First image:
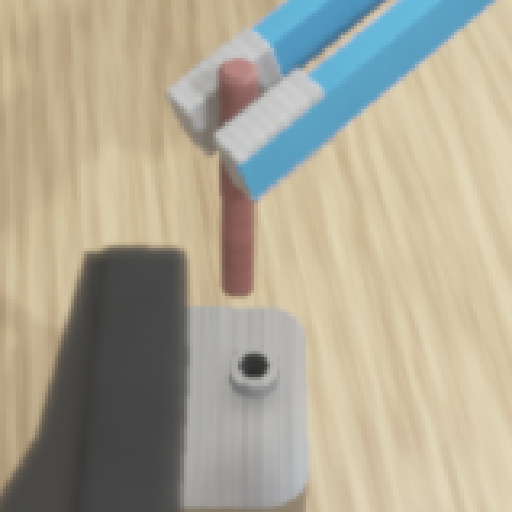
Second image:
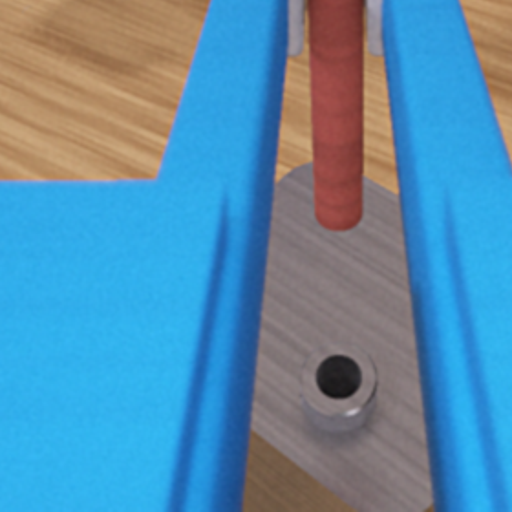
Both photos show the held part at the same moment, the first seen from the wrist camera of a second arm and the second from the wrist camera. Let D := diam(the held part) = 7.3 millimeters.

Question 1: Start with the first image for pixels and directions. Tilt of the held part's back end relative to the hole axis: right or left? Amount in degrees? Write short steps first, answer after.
Leading end at (237, 288)
50 mm back along its center line: (238, 122)
If it were straight, that would be at (234, 123)
The difference has a component of 3.6 px right
At about 5.35 px/mm, that's 3.6 / 5.35 = 0.7 mm
Its back end leans asin(0.7 / 50) = 1° that way, so its leading end points left
Final answer: Right, 1°

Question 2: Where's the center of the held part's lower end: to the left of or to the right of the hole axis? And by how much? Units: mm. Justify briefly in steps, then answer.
Leading end at (237, 288), hole at (254, 365)
Gap along the axis ≈ 33.9 mm
Pushed straight in, it lands at (239, 373)
Its miss has a component of 14.5 px left
Scale that way ≈ 4.12 px/mm
Offset = 14.5 / 4.12 = 3.5 mm
Final answer: Left, 3.5 mm

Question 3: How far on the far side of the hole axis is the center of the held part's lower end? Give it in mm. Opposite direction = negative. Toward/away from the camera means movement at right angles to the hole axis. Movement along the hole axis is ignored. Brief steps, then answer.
The first image: leading end at (237, 288), hole at (254, 365)
The second image: leading end at (338, 215), hole at (338, 376)
Let g be the gap along the axis, d the offset away from the first image's camera, and s the offset to the right in the first image
s ≈ -3.5 mm
In the first image it looks 17.0 mm out along the axis: 0.56 g + 0.83 d + 0.01 s = 17.0
In the second image it looks 21.4 mm out along the axis: 0.52 g - 0.5 d - 0.69 s = 21.4
Solving: g = 34.1 mm, d = -2.5 mm
Final answer: -2.5

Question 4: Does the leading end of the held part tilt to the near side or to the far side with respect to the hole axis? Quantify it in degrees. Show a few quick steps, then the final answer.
Leading end at (237, 288)
50 mm back along its center line: (238, 122)
If it were straight, that would be at (234, 123)
The difference has a component of 0.6 px to the far side
At about 3.7 px/mm, that's 0.6 / 3.7 = 0.2 mm
Its back end leans asin(0.2 / 50) = 0° that way
Final answer: 0°

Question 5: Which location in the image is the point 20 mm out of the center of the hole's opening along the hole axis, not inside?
(254, 317)

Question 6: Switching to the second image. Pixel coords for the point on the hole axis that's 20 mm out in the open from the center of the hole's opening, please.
(338, 299)

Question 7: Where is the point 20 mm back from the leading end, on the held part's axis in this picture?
(337, 120)

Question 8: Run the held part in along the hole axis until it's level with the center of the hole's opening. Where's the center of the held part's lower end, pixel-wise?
(339, 352)
